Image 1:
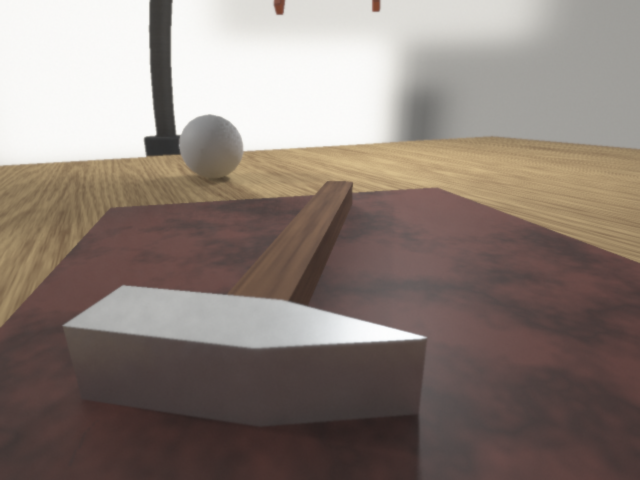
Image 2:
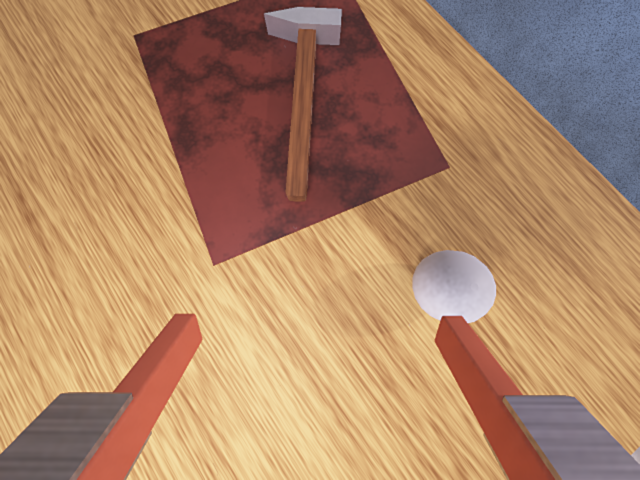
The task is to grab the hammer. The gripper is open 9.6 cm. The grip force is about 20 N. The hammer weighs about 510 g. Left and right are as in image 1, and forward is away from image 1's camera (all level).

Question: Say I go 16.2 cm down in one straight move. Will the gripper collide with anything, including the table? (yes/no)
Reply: no
